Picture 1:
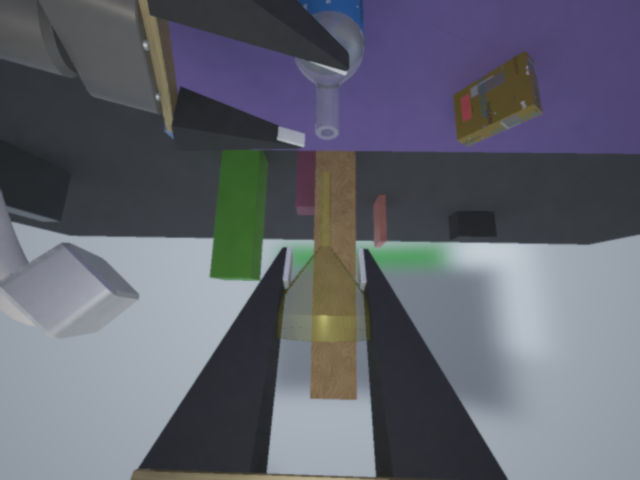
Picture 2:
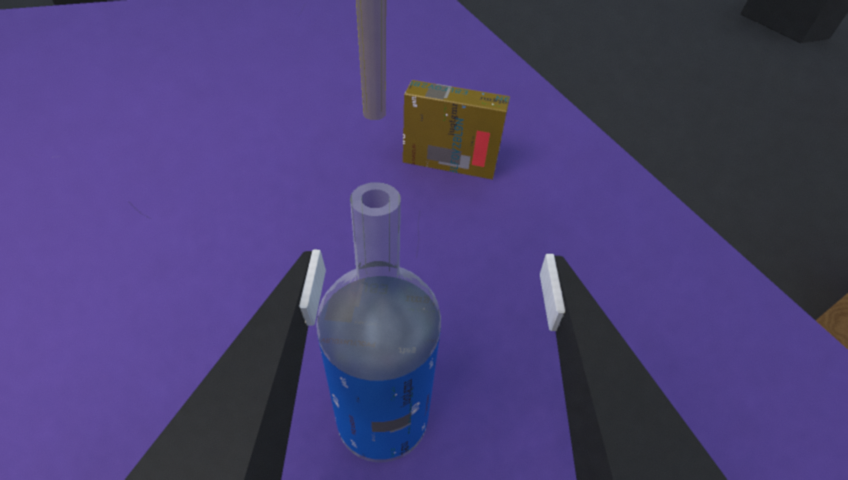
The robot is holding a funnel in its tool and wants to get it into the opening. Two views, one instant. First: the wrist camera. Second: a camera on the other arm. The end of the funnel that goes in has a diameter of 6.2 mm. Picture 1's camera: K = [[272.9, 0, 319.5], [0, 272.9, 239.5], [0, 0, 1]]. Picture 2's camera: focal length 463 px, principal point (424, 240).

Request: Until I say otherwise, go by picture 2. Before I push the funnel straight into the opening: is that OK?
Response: Yes. It's lined up and straight, so push it straight in.
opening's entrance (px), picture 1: (327, 132)
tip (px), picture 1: (326, 173)
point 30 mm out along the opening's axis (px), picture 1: (326, 181)
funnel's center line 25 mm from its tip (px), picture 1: (325, 217)
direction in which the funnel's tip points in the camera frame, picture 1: [0.02, -0.98, 0.21]
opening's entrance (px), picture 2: (375, 198)
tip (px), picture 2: (374, 114)
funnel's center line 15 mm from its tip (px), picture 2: (372, 48)
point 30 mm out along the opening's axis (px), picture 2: (372, 94)
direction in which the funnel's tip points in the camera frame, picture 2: [-0.05, 0.69, 0.72]
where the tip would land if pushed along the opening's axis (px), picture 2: (377, 198)
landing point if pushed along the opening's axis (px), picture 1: (327, 133)
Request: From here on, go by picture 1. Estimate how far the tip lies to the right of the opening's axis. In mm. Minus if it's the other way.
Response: 0.0
